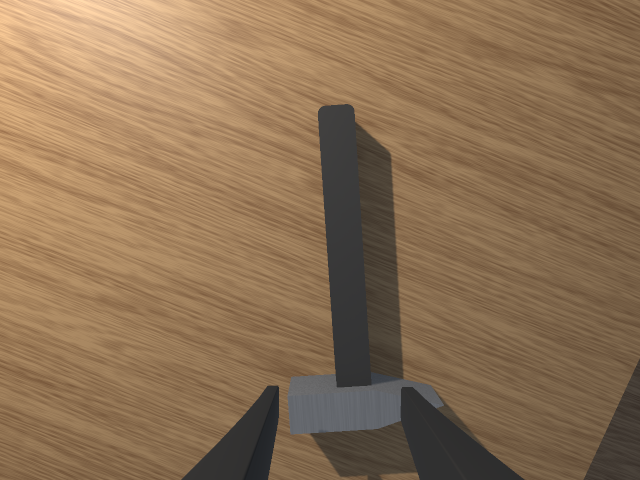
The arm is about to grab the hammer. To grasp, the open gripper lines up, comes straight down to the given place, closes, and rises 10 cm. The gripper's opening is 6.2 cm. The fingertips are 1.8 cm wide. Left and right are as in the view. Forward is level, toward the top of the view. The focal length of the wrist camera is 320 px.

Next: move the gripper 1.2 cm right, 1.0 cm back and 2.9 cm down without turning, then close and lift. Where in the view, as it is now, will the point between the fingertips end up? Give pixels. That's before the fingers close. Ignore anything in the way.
(356, 390)

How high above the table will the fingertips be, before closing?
1.1 cm

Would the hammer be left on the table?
Yes

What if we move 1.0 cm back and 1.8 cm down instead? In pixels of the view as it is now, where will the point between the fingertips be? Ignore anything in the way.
(338, 401)

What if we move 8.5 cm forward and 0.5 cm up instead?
(341, 235)

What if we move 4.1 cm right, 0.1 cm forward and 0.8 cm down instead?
(414, 391)

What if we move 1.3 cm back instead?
(339, 426)

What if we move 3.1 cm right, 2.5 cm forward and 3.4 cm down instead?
(387, 331)

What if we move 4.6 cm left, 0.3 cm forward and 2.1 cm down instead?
(258, 376)
